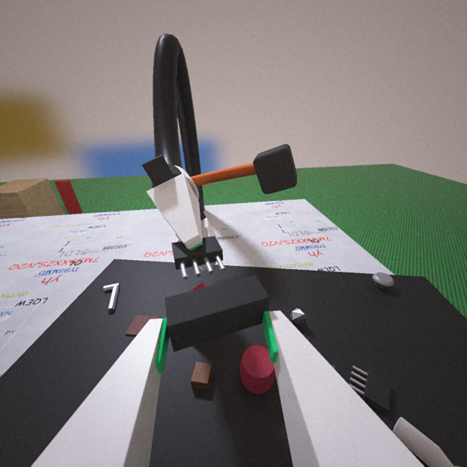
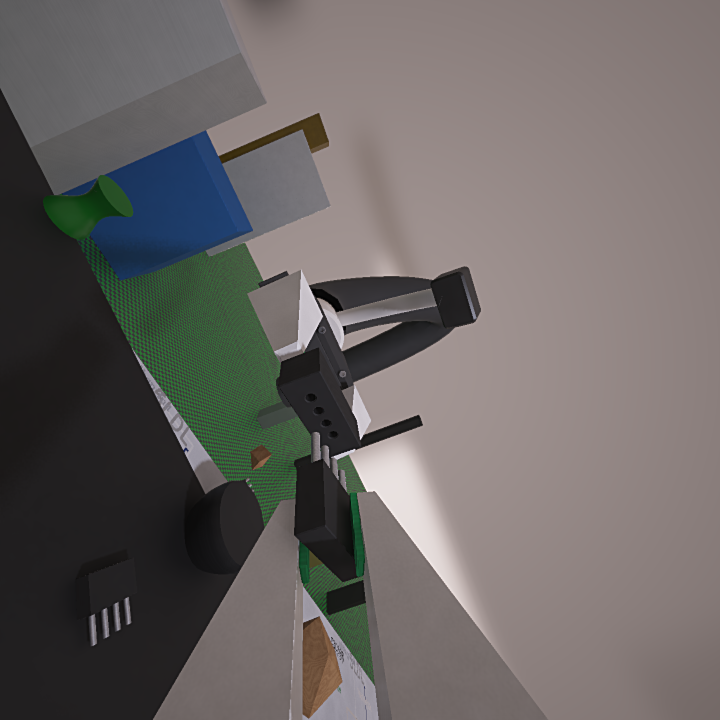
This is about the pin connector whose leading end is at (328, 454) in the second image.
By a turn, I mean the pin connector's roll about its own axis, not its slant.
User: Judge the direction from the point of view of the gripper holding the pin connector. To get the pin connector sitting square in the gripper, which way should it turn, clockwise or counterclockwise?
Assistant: clockwise

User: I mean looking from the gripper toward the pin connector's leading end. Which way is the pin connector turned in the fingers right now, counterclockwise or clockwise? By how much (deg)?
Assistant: counterclockwise, 22°

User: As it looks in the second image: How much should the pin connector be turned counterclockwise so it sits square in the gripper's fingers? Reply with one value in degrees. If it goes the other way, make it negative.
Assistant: -22

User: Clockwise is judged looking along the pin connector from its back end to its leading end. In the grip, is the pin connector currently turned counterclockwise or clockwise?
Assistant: counterclockwise

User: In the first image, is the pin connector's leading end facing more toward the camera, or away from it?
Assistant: toward
